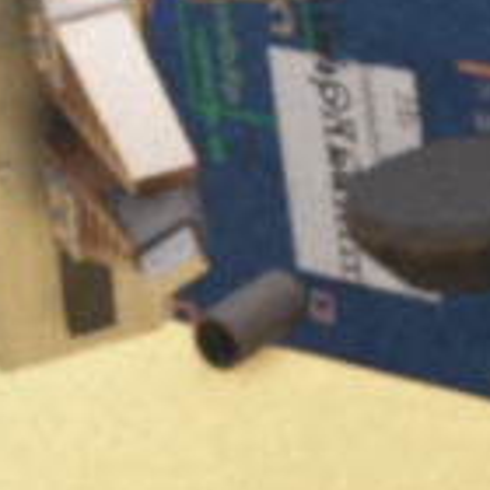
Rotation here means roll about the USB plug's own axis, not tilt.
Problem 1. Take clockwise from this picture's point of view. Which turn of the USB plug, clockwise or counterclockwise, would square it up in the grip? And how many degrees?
clockwise, 28 deg
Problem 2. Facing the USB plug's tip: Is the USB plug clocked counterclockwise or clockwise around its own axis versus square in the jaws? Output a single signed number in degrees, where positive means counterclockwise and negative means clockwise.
28
